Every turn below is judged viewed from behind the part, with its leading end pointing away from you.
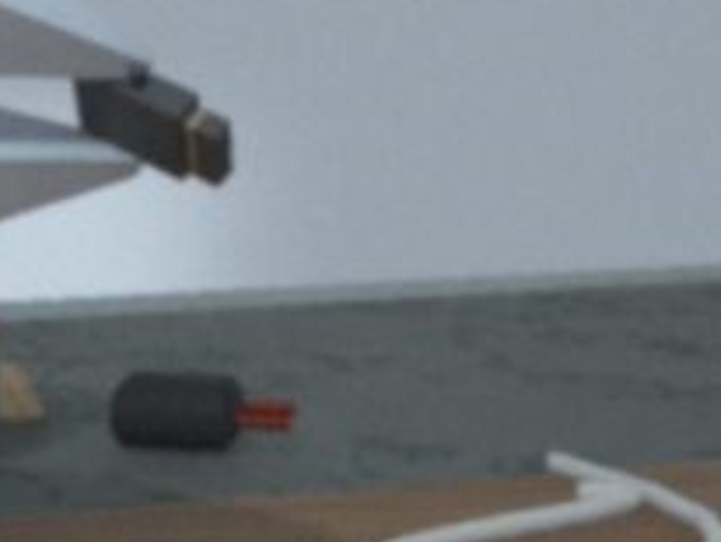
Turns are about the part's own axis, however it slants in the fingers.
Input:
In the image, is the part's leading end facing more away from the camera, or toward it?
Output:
Toward
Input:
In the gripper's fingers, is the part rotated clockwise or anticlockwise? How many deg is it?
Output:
14° clockwise
